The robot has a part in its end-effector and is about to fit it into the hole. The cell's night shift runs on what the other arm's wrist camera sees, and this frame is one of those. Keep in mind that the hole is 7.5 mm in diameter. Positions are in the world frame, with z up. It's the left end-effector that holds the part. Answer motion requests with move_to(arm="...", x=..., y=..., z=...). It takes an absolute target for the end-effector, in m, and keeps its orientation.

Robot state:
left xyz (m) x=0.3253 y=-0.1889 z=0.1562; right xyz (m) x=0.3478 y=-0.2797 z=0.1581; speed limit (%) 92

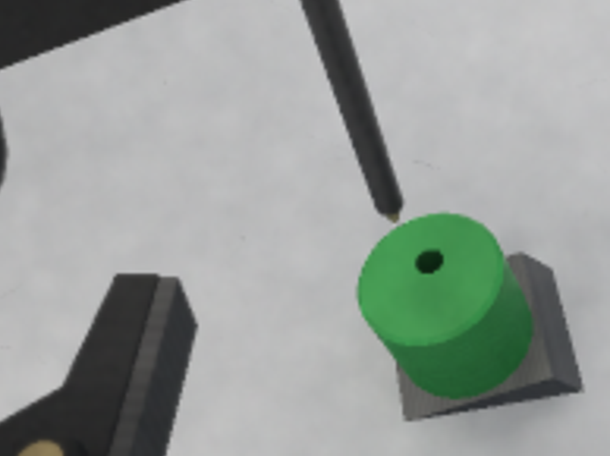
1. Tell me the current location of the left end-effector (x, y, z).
x=0.3253 y=-0.1889 z=0.1562
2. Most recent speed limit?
92%
